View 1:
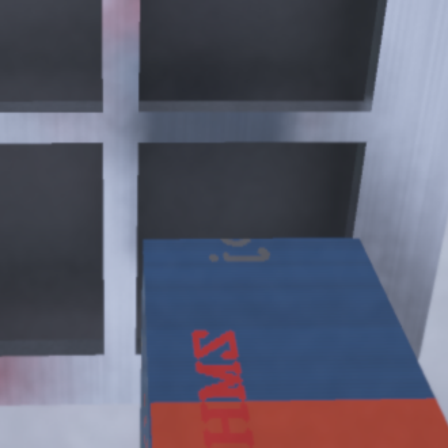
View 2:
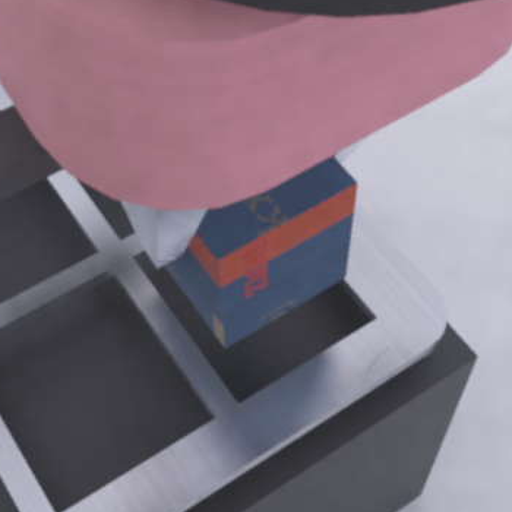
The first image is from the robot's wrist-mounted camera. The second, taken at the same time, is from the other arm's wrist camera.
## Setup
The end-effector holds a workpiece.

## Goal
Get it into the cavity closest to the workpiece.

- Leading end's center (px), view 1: (242, 342)
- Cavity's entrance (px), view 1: (244, 254)
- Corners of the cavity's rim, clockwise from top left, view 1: (137, 142), (366, 141), (336, 351), (135, 354)
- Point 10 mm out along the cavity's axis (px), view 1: (255, 302)
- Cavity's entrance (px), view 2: (252, 286)
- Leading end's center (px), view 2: (236, 248)
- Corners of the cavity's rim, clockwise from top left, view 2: (132, 256), (264, 185), (377, 318), (238, 404)
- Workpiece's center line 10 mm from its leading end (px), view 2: (234, 220)
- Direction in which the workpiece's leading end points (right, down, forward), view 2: [-0.01, 0.53, 0.85]
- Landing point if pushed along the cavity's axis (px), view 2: (238, 292)
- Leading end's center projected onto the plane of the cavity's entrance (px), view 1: (224, 252)

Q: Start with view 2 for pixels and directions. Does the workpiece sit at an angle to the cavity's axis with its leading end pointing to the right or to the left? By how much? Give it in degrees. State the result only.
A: 0°

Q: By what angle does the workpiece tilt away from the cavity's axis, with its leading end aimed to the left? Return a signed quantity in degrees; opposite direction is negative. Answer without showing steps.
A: 0

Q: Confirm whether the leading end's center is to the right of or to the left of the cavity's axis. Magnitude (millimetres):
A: Left, 3.2 mm

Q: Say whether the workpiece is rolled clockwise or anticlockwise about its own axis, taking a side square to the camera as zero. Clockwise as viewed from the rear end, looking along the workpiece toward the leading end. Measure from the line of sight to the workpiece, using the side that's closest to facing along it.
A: Anticlockwise

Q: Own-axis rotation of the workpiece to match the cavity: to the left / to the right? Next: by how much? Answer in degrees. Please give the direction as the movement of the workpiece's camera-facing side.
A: 0°

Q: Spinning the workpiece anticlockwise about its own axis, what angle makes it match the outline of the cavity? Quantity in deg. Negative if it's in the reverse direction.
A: 0

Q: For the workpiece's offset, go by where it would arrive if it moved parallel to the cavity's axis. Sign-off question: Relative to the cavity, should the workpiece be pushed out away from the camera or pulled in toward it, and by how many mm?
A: Out away from the camera, 1.3 mm

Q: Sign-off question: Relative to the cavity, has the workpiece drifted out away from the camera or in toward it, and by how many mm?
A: In toward the camera, 1.3 mm
